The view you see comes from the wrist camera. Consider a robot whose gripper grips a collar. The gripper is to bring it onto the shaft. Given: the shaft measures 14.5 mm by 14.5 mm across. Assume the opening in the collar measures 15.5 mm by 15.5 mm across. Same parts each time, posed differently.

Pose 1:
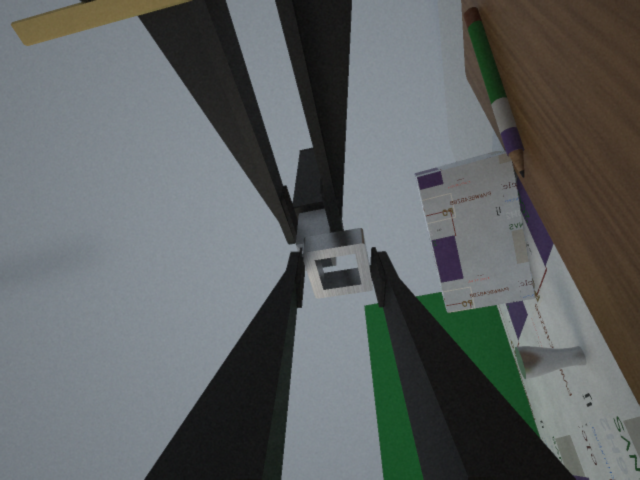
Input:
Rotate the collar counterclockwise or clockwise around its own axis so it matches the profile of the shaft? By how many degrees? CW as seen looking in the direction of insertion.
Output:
0°
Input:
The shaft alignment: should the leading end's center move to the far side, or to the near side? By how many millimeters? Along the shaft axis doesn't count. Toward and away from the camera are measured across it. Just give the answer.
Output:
Far side, 2.1 mm
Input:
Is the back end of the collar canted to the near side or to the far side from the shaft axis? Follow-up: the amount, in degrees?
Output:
0°
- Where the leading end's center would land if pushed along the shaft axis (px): (338, 253)
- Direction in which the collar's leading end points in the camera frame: [0.02, -0.58, 0.81]

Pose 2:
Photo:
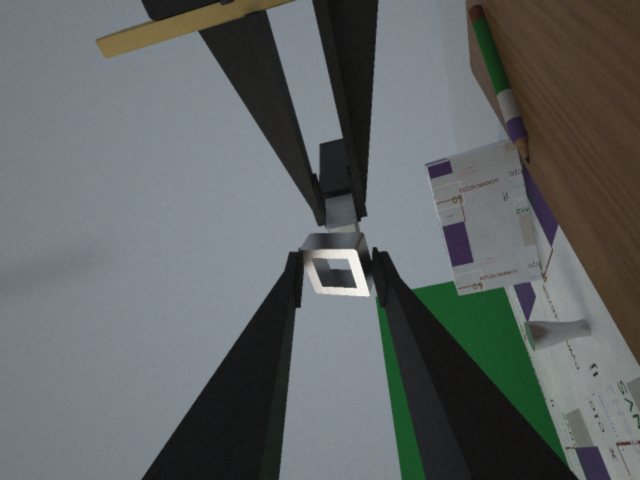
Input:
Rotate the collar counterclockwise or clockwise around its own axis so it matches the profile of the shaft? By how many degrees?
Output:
Clockwise, 2°
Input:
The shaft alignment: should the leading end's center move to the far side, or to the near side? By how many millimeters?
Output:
Far side, 6.3 mm
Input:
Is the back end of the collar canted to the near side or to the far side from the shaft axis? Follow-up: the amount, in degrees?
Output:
Far side, 3°
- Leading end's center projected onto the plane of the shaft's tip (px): (340, 225)
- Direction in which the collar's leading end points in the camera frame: [0.34, -0.63, 0.70]

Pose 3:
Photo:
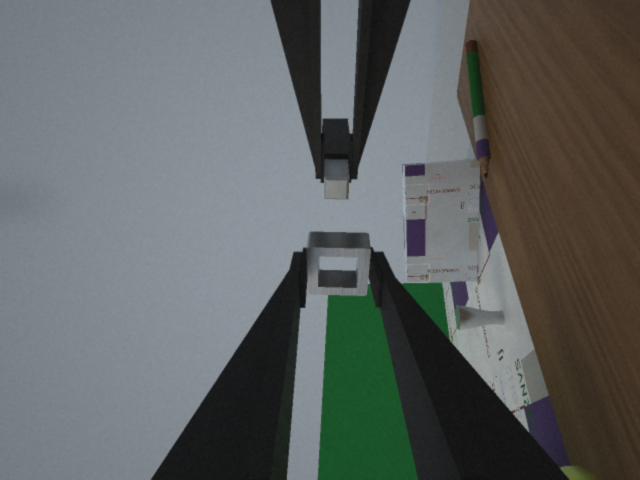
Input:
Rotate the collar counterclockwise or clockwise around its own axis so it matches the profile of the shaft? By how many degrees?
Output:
0°
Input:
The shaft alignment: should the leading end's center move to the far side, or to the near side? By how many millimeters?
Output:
Far side, 4.8 mm
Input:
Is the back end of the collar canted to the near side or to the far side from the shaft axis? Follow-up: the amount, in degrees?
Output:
0°
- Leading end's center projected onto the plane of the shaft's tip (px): (336, 181)
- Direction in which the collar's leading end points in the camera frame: [0.04, -0.59, 0.81]
